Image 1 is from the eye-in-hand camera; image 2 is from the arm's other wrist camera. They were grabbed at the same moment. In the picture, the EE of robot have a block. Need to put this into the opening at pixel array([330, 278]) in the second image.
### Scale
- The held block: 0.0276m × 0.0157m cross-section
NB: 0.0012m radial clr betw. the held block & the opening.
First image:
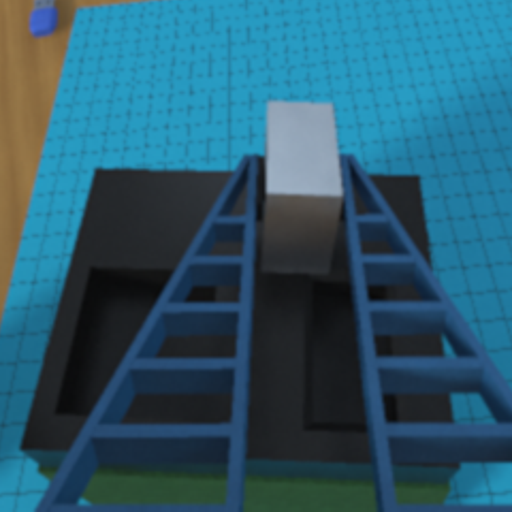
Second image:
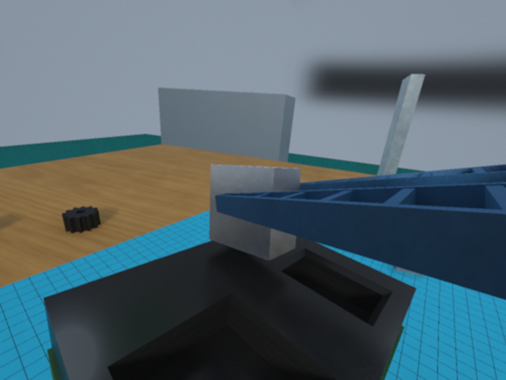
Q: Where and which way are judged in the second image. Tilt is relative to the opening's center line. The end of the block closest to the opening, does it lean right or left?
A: It leans right.
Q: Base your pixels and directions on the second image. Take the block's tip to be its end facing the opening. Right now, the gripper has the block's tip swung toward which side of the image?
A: Right
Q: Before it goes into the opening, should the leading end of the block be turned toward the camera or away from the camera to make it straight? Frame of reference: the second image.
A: away
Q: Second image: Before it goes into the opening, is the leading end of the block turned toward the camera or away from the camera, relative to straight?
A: toward
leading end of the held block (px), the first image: (293, 222)
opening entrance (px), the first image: (352, 344)
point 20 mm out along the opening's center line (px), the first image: (359, 310)
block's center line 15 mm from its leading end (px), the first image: (298, 182)
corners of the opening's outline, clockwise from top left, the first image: (312, 277), (387, 279), (399, 423), (312, 419)
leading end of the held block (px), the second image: (250, 243)
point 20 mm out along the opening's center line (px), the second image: (344, 225)
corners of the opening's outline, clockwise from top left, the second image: (280, 267), (306, 251), (384, 290), (367, 318)
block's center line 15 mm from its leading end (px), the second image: (252, 202)
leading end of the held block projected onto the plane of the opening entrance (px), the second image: (248, 257)
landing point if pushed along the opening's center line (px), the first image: (293, 233)
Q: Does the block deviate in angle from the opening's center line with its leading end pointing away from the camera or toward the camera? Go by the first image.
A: toward
